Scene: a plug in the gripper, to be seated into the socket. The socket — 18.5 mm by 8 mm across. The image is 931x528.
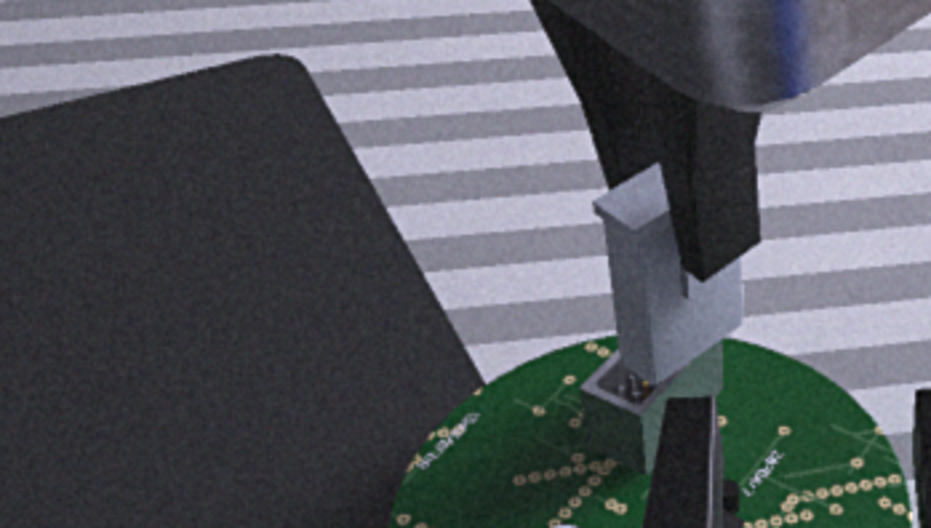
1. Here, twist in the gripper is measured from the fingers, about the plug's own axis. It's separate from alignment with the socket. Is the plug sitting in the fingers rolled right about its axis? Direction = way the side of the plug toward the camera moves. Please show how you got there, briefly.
Across its lower end, its midline runs from (635, 374) to (727, 311)
Square in the fingers, that would run from (632, 372) to (730, 313)
So it's rolled about 4° right
Answer: yes

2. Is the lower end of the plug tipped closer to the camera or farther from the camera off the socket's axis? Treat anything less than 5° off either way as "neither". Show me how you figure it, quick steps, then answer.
Lower end at (682, 342)
10 mm back along its center line: (679, 292)
If it were straight, that would be at (680, 290)
The difference has a component of 1.8 px closer to the camera
At about 4.72 px/mm, that's 1.8 / 4.72 = 0.4 mm
Its tail end leans asin(0.4 / 10) = 2° that way, so its lower end points farther from the camera
Answer: neither

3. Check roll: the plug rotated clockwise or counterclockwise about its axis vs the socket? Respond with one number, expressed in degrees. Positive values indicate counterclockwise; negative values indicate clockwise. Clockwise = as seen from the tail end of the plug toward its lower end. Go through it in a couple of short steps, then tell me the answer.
Across its lower end, its midline runs from (635, 374) to (727, 311)
Matched to the socket, that would run from (647, 382) to (716, 305)
So it's rolled about 14° clockwise
Answer: -14

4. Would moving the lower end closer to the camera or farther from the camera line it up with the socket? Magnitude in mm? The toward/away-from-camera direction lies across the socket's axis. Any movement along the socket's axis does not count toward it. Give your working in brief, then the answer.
Lower end at (682, 342), socket at (652, 357)
Gap along the axis ≈ 4.2 mm
Pushed straight in, it lands at (683, 363)
Its miss has a component of 8.1 px closer to the camera
Scale that way ≈ 4.72 px/mm
Offset = 8.1 / 4.72 = 1.7 mm
Answer: 1.7 mm farther
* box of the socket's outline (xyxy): [593, 312, 709, 406]
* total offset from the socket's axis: 4.8 mm
